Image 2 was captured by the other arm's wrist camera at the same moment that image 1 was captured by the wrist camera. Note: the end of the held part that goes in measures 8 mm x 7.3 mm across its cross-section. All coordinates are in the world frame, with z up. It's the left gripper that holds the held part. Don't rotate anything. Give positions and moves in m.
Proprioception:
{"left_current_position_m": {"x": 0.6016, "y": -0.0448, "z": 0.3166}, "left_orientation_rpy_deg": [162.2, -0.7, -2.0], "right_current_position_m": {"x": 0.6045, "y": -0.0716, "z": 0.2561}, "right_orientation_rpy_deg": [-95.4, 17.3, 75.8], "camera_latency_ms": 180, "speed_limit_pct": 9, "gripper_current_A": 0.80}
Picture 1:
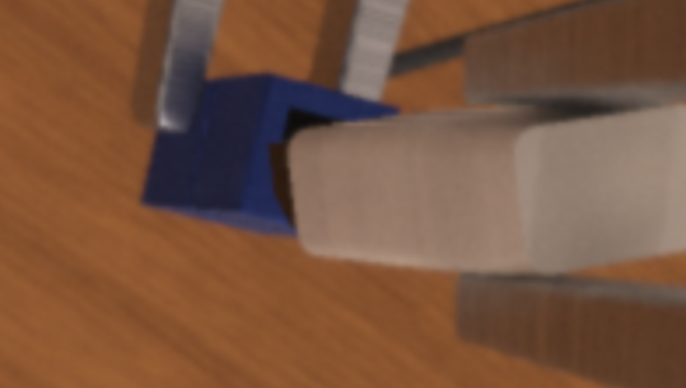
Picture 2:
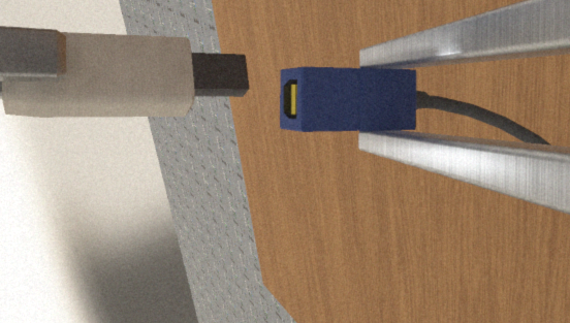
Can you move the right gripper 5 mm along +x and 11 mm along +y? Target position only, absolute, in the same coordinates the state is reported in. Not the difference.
{"x": 0.6095, "y": -0.0606, "z": 0.2561}
